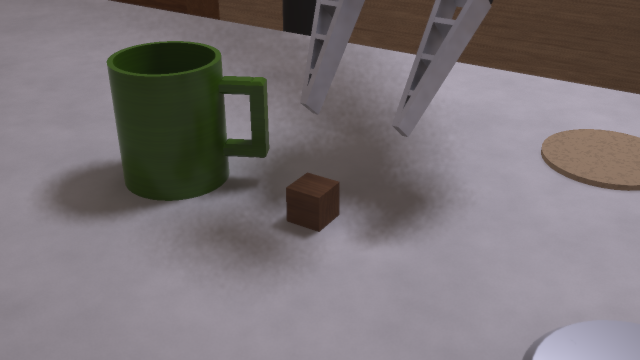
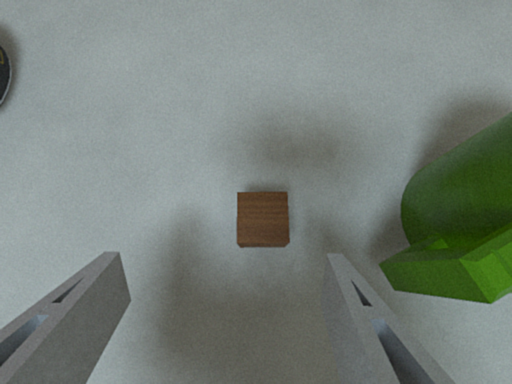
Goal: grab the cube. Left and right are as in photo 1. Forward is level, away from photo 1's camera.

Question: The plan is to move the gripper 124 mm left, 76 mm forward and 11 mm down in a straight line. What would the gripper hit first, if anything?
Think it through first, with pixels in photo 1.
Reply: Path of the gripper's tip: (353, 119) to (167, 90)
Height above the table: 58 mm to 47 mm
After 28 mm, a finger hits the mug at (263, 92).
Answer: The mug
